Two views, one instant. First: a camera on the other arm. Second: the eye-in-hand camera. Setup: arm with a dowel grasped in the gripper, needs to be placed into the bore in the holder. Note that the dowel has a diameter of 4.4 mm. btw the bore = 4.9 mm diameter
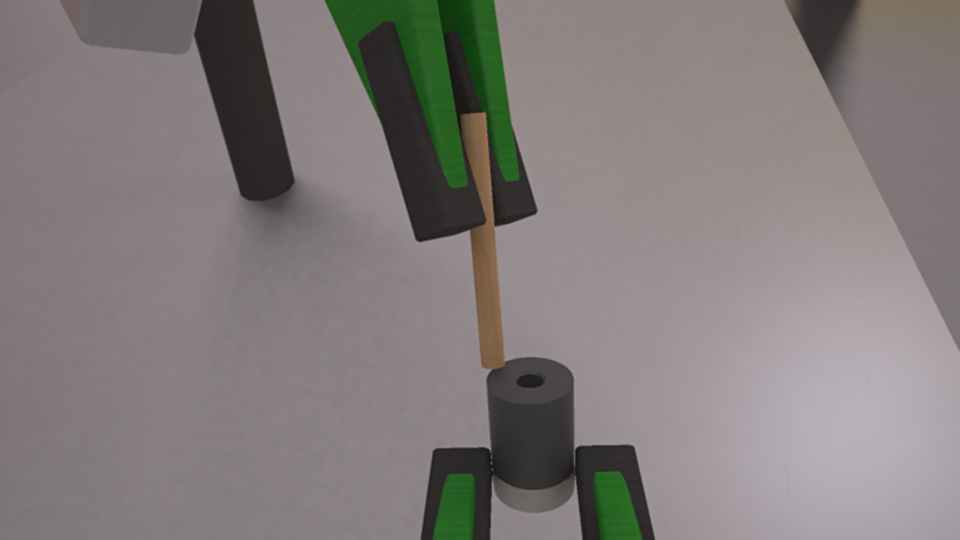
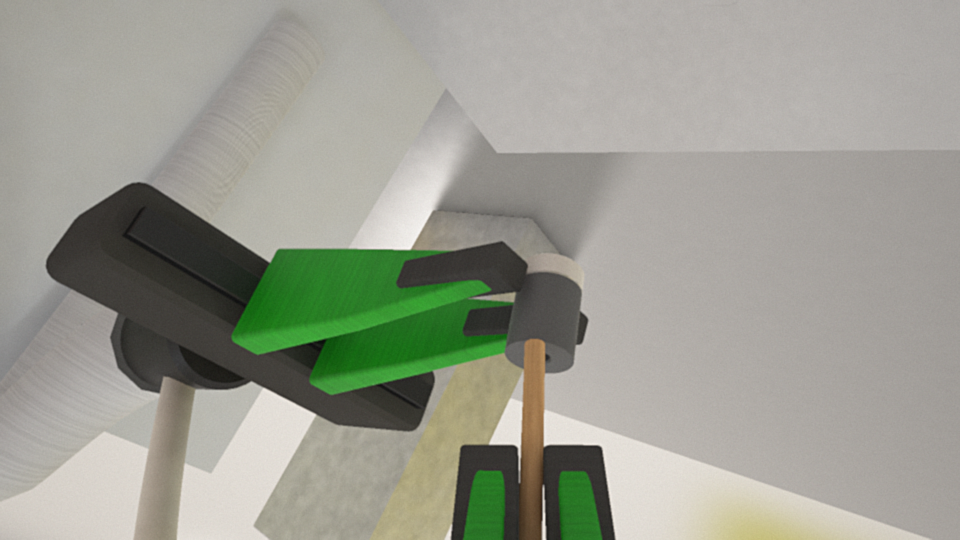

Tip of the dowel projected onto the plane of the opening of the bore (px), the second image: (535, 341)
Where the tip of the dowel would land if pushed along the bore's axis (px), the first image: (493, 368)
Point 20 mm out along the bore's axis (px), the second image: (525, 443)
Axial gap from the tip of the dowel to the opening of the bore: 0.9 mm
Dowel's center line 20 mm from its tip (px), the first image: (484, 259)
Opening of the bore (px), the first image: (529, 379)
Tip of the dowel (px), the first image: (493, 364)
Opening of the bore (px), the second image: (538, 357)
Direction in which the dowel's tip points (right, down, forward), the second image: [0.08, -0.75, 0.66]
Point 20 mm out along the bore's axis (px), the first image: (525, 277)
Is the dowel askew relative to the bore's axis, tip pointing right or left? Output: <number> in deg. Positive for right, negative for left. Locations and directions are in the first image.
+1
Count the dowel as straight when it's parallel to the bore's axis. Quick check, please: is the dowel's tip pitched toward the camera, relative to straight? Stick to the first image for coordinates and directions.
Yes
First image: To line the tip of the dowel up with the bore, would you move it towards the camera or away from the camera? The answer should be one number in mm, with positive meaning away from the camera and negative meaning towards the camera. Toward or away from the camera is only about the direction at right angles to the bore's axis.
-4.1
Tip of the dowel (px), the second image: (534, 344)
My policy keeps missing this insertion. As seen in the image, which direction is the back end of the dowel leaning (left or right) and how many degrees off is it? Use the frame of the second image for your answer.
Right, 6 degrees
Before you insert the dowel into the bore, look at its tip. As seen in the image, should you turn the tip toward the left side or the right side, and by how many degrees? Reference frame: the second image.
The right side, 6 degrees
